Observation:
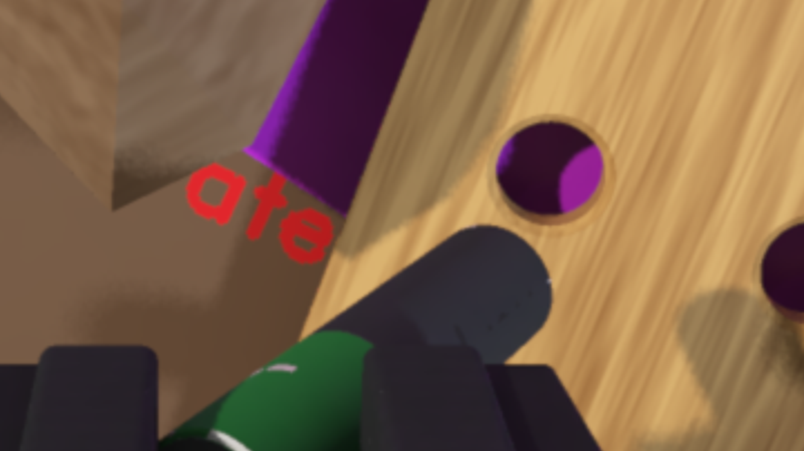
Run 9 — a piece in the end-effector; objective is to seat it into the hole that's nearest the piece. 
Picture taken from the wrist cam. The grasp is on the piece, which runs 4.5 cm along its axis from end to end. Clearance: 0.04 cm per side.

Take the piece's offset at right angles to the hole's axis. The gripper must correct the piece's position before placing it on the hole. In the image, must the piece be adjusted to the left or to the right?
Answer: To the right

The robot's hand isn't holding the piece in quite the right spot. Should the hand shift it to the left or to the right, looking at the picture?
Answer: It should shift it to the right.

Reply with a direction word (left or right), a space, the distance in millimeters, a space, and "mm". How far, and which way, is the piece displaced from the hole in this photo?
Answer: left 6 mm

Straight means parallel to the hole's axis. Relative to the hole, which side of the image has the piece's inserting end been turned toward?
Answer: Right

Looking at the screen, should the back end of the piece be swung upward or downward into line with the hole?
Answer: upward
